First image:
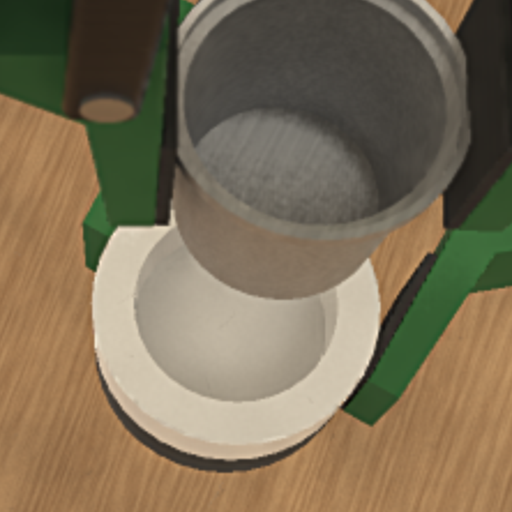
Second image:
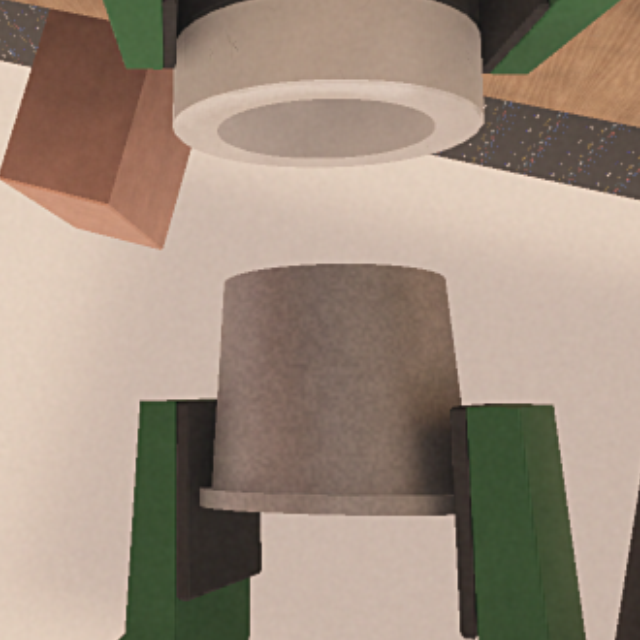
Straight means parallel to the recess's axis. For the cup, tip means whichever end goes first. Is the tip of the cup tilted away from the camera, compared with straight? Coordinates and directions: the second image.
Yes
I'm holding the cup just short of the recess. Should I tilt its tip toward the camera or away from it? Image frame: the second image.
Toward the camera.
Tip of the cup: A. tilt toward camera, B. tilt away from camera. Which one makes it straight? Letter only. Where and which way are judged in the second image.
A
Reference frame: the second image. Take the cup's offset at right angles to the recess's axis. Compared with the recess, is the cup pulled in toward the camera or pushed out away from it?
Pulled in
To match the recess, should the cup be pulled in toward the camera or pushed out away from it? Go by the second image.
Pushed out
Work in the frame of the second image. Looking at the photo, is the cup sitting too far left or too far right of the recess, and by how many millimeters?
Too far right, 1 mm
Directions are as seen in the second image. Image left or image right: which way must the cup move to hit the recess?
Image left
